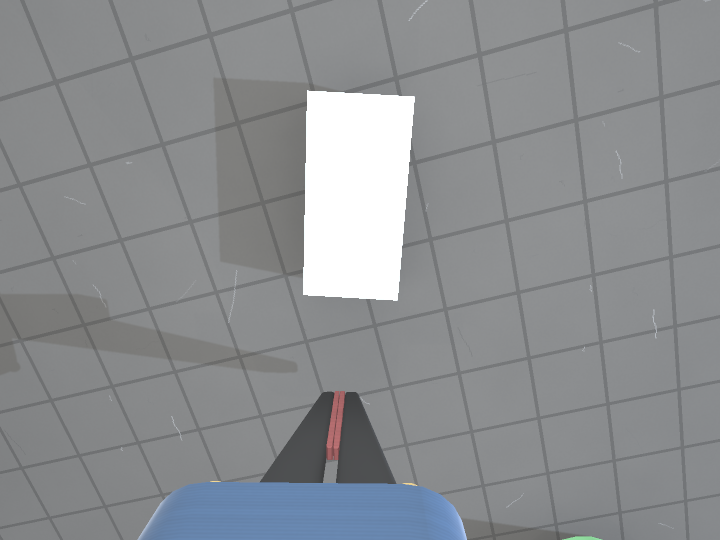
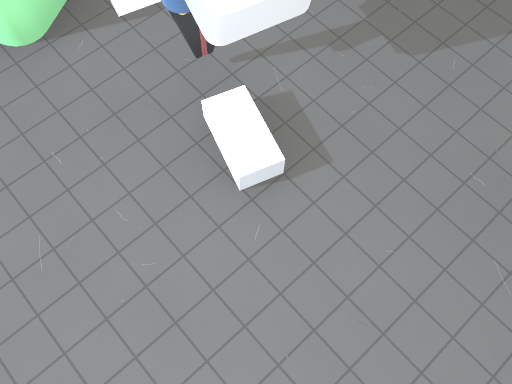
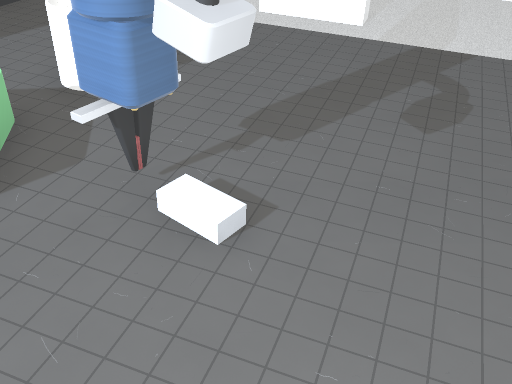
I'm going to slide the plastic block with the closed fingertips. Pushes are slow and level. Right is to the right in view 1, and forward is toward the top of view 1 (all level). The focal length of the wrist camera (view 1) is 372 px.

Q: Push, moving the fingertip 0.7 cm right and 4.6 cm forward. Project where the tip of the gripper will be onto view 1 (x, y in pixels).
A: (358, 273)

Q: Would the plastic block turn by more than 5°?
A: No

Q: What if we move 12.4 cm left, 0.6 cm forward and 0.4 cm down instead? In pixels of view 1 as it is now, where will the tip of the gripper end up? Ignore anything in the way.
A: (7, 373)

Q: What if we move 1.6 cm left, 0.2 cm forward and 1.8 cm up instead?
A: (284, 422)

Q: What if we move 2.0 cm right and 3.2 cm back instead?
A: (393, 470)

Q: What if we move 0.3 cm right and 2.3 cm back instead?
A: (348, 450)

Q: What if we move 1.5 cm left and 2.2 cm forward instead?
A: (295, 340)
